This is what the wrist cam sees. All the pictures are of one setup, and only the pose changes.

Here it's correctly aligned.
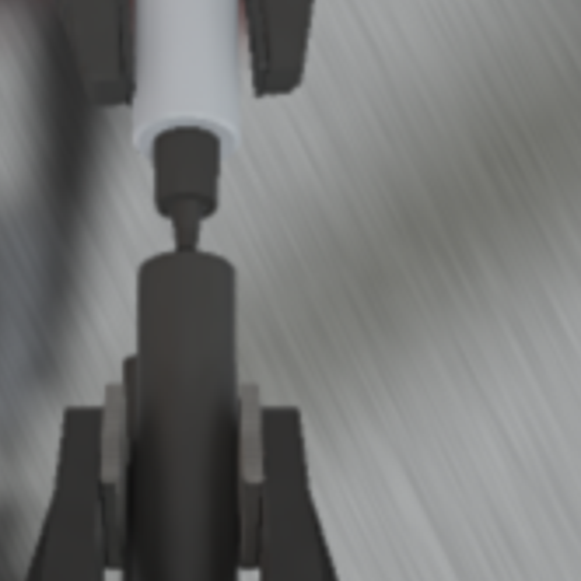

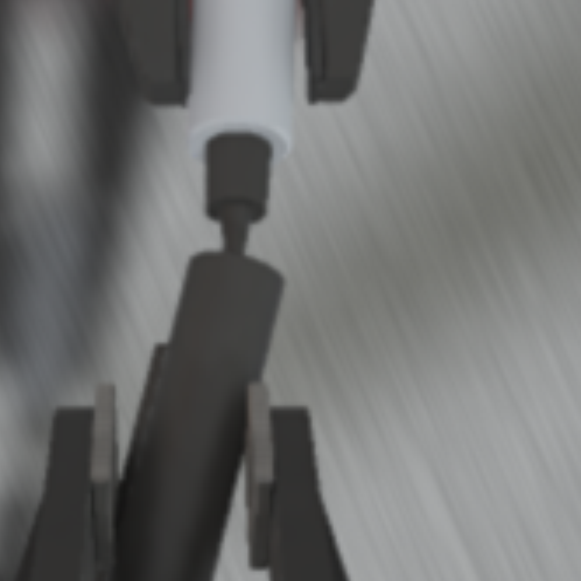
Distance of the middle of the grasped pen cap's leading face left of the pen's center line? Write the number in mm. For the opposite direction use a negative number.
0
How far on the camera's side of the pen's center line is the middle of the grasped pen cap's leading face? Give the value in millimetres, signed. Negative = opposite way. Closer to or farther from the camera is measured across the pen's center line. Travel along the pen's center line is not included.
2

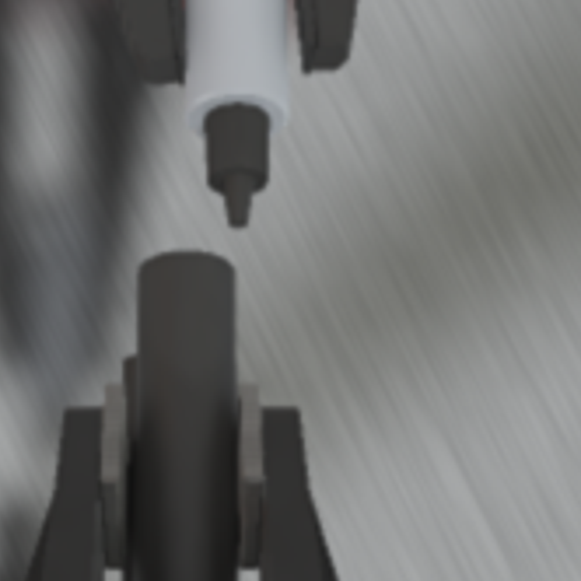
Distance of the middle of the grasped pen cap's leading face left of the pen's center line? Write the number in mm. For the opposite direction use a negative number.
7
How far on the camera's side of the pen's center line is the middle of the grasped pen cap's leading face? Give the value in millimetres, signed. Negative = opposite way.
3

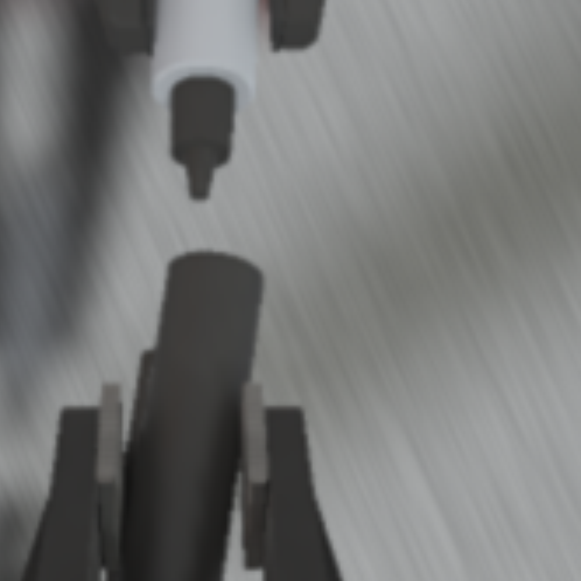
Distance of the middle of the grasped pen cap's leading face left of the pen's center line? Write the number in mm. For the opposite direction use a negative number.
-3
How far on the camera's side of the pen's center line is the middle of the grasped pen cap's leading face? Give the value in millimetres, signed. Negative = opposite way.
2

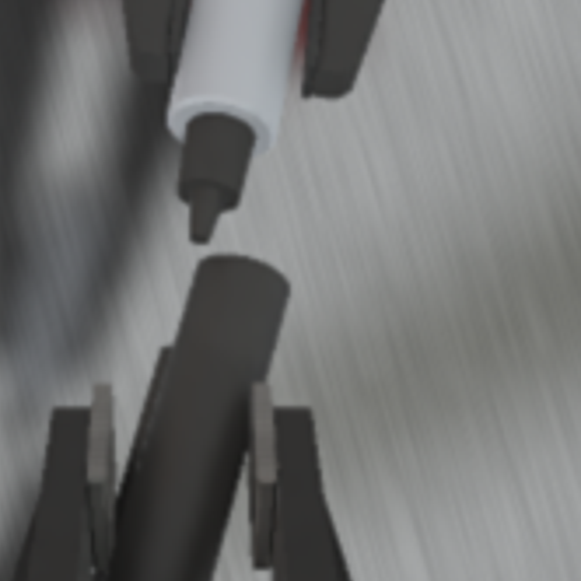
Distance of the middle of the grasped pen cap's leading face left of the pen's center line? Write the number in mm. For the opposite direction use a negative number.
-7
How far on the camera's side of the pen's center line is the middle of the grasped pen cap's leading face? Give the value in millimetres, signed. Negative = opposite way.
-7

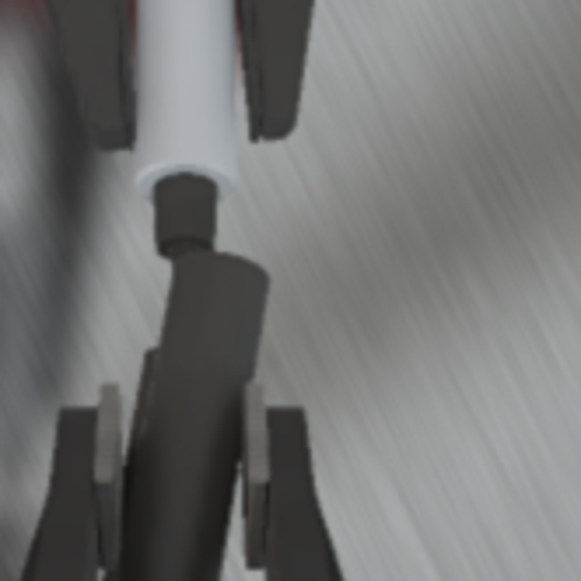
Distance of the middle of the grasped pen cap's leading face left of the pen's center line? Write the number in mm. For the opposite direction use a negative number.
-5
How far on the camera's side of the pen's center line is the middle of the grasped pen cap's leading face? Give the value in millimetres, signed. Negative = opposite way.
9
